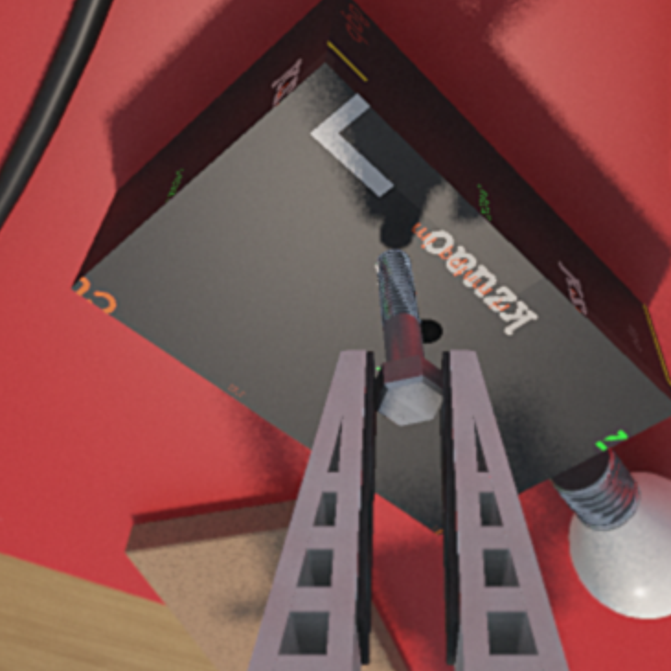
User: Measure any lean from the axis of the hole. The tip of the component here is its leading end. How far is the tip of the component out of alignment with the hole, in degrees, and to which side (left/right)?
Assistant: 5 degrees, left
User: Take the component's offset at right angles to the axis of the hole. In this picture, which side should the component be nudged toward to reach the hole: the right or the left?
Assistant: It should be nudged toward the right.
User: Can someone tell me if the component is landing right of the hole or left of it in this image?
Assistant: It's landing left of it.
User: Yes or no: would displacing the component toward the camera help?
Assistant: No
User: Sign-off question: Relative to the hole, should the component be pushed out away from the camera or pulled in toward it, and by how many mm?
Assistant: Out away from the camera, 19.5 mm
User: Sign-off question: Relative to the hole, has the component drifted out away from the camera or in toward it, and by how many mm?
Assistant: In toward the camera, 19.5 mm
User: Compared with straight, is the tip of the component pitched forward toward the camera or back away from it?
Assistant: The tip is pitched forward toward the camera.
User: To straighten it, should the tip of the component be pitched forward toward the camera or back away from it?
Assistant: The tip should be pitched back away from the camera.
